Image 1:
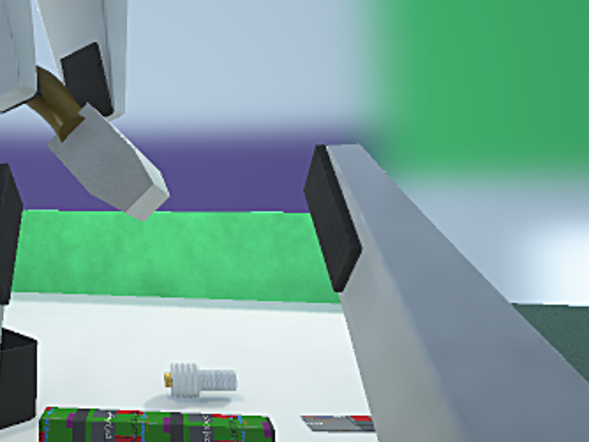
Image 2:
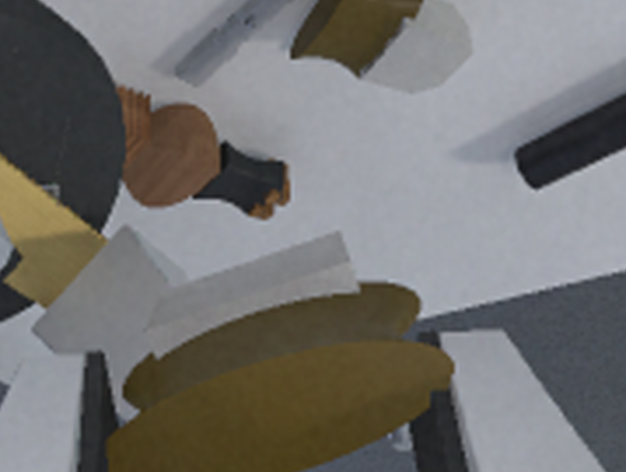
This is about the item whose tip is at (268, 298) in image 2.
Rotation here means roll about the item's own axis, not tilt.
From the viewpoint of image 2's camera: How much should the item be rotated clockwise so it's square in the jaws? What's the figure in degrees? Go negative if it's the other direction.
16

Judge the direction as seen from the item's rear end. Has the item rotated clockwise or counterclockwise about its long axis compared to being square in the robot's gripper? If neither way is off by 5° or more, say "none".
counterclockwise

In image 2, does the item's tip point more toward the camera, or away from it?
away

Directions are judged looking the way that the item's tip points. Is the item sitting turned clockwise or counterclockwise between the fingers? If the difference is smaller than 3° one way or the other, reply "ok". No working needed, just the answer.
counterclockwise
